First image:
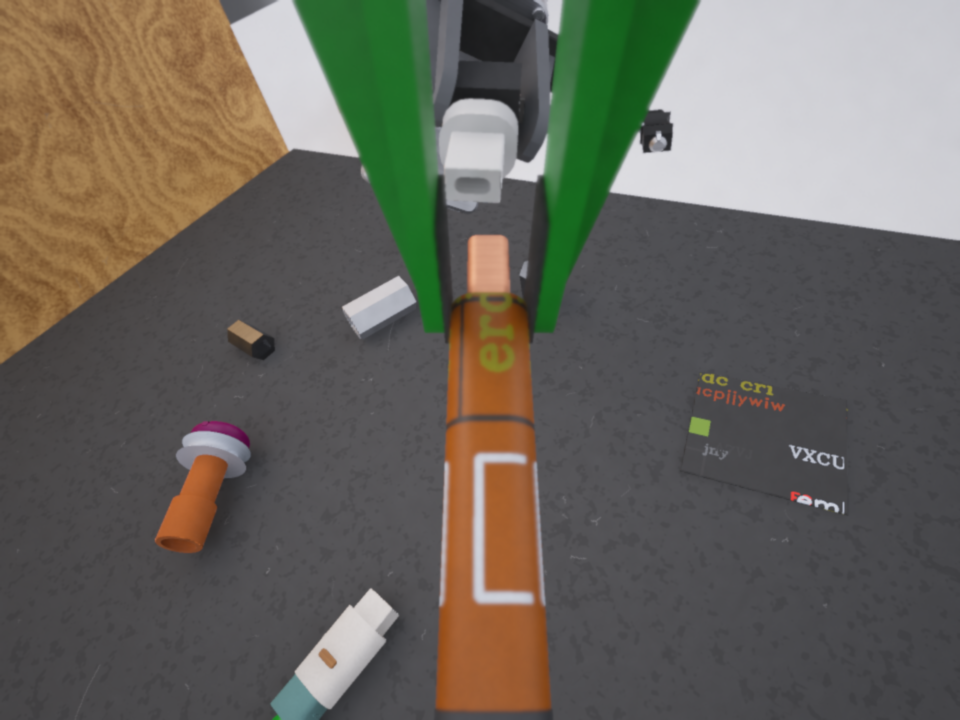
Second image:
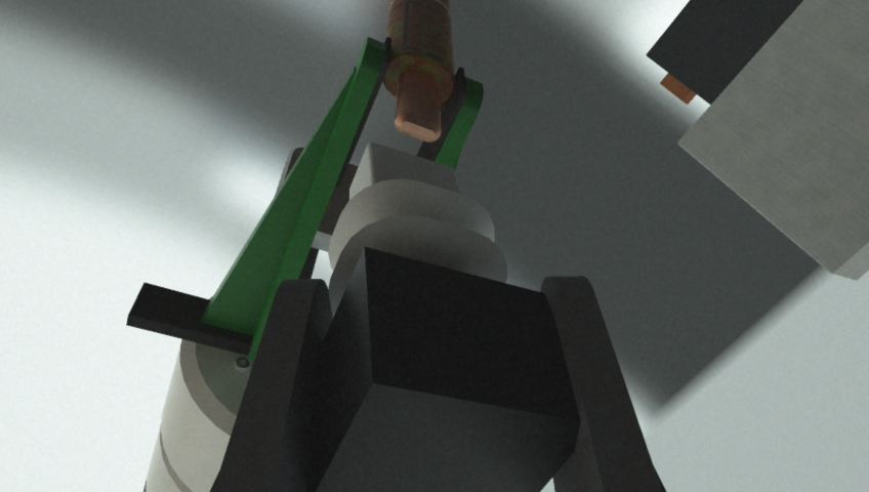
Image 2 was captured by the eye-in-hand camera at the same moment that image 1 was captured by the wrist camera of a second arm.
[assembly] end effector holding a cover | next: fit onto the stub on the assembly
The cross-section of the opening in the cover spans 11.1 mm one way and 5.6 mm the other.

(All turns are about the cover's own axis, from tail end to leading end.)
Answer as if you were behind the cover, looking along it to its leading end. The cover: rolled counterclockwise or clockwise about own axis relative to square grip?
clockwise

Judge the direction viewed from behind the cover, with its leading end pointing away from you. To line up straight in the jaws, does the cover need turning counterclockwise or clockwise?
counterclockwise
